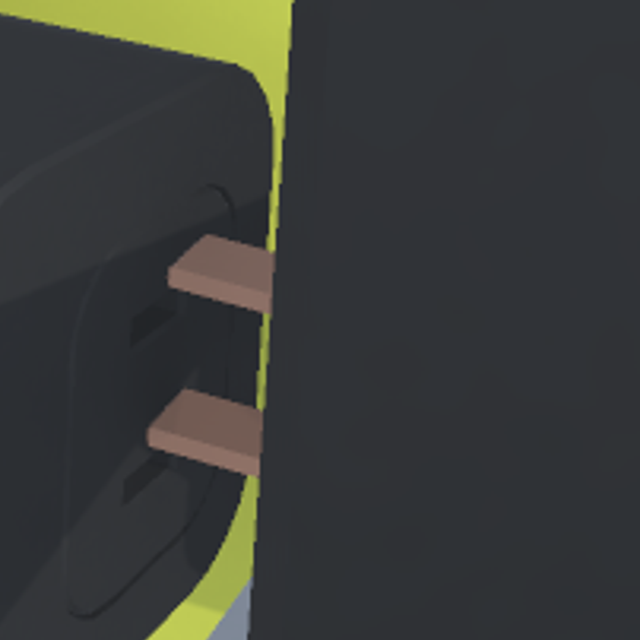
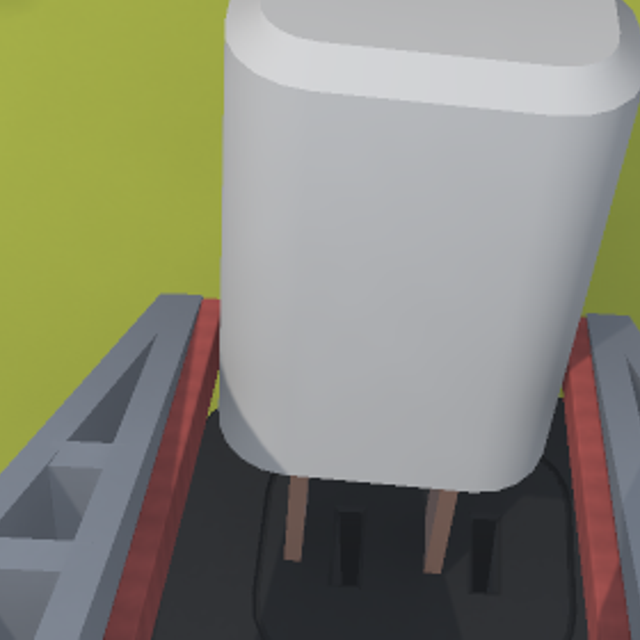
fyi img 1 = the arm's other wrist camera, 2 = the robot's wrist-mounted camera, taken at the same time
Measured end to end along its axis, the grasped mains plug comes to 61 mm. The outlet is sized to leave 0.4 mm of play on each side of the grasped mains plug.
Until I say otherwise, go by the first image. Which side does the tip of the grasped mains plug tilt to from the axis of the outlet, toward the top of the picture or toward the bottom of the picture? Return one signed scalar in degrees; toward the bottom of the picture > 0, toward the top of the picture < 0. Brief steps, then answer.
Tip at (172, 337)
10 mm back along its center line: (303, 374)
If it were straight, that would be at (298, 371)
The difference has a component of 1.6 px toward the bottom of the picture
At about 14.46 px/mm, that's 1.6 / 14.46 = 0.1 mm
Its rear end leans asin(0.1 / 10) = 1° that way, so its tip points toward the top of the picture
Final answer: -1
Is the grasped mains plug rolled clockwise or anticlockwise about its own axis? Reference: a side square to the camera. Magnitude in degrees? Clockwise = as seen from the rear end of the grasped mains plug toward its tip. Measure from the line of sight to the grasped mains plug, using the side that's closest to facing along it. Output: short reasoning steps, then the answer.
Across its tip, its midline runs from (161, 424) to (184, 248)
Square to the camera, that would run from (142, 435) to (202, 242)
So it's rolled about 30° anticlockwise
Final answer: Anticlockwise, 30°
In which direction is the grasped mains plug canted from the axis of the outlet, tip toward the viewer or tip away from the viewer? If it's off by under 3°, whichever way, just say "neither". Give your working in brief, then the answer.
Tip at (172, 337)
10 mm back along its center line: (303, 374)
If it were straight, that would be at (298, 371)
The difference has a component of 6.8 px away from the viewer
At about 5.1 px/mm, that's 6.8 / 5.1 = 1.3 mm
Its rear end leans asin(1.3 / 10) = 7° that way, so its tip points toward the viewer
Final answer: Toward
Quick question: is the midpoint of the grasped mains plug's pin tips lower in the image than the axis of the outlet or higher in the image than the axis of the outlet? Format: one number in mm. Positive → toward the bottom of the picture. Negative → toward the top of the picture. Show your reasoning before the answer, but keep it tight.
Tip at (172, 337), outlet at (155, 397)
Gap along the axis ≈ 1.0 mm
Pushed straight in, it lands at (160, 334)
Its miss has a component of 61.9 px toward the top of the picture
Scale that way ≈ 14.19 px/mm
Offset = 61.9 / 14.19 = 4.4 mm
Final answer: -4.4
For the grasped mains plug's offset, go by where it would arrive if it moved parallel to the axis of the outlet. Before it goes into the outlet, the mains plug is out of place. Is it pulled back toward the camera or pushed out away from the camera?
Pulled back
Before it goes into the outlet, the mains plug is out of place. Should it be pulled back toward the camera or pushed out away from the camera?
Pushed out
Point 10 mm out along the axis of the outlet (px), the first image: (279, 431)
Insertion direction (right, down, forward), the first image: [-0.94, -0.19, 0.28]
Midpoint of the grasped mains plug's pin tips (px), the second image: (364, 538)
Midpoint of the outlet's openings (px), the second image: (416, 549)
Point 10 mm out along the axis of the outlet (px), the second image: (418, 497)
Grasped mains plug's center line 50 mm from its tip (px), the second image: (422, 132)
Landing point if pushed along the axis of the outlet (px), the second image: (364, 542)
